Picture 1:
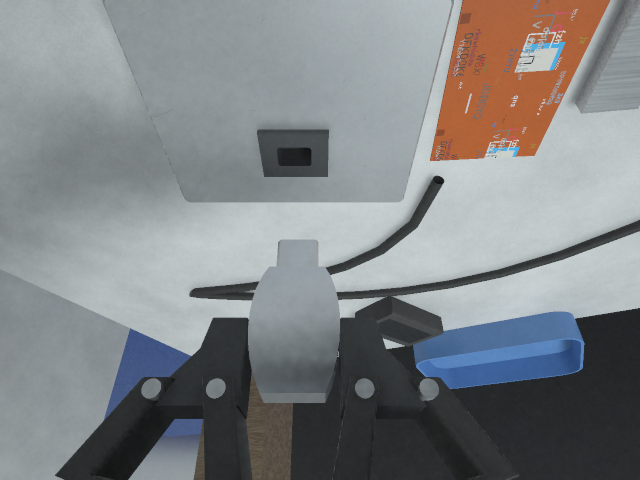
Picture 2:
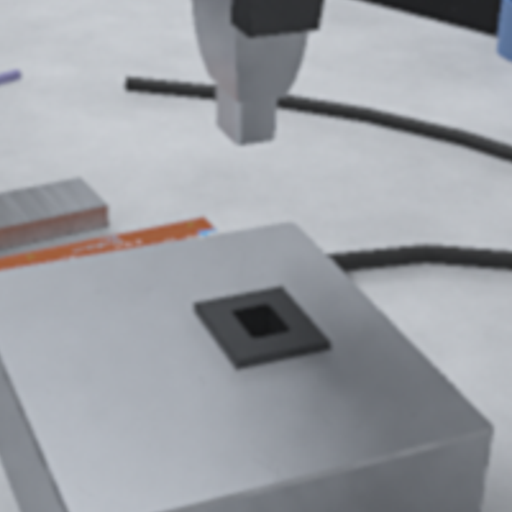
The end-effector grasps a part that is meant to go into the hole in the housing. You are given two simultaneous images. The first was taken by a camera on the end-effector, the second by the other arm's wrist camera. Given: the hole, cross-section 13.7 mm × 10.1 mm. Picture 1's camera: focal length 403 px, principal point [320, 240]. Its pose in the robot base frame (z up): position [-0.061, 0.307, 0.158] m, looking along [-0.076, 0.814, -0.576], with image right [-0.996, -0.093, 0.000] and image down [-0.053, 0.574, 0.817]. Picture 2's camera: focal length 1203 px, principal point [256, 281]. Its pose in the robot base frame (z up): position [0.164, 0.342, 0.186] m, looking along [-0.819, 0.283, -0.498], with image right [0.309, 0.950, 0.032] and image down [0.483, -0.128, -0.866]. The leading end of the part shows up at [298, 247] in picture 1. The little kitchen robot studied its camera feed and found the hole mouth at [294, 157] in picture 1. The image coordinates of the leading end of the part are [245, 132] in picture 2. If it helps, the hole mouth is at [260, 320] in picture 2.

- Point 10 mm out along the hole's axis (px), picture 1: [293, 175]
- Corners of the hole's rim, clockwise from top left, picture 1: [276, 147], [311, 147], [311, 166], [278, 166]
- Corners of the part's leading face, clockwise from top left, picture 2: [215, 125], [252, 119], [275, 141], [237, 146]
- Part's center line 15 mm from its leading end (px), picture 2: [247, 66]
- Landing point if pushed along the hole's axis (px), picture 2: [239, 316]
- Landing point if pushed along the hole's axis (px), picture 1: [302, 149]
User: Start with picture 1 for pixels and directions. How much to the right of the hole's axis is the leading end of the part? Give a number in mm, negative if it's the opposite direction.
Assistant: 3.0
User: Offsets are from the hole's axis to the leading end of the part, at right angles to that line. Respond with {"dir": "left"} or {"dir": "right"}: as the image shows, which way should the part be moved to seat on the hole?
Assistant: {"dir": "left"}
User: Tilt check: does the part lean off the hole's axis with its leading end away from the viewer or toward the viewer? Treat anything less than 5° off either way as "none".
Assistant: none
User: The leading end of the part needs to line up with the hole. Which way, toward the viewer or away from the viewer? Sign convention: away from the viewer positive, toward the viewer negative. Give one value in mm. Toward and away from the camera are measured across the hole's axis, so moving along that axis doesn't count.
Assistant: 4.1
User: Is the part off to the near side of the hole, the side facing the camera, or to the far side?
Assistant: near
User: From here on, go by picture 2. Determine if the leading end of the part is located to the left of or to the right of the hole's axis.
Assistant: Left
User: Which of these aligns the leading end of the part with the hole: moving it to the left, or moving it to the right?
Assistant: Right
